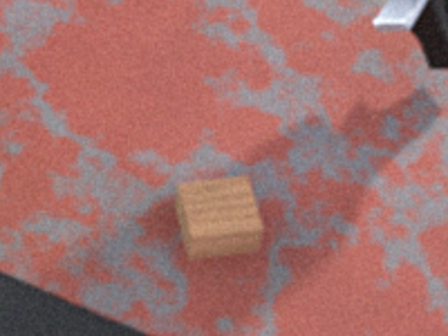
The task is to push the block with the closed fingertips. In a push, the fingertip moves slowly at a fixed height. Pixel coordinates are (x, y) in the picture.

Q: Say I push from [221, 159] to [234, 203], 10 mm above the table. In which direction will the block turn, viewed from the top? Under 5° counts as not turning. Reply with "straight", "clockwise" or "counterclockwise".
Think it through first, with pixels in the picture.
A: In the picture, it goes mostly down.
The center of mass is at [218, 217].
The push's line passes right of the center of mass.
Pushing down, right of the center of mass, turns it clockwise.
Answer: clockwise
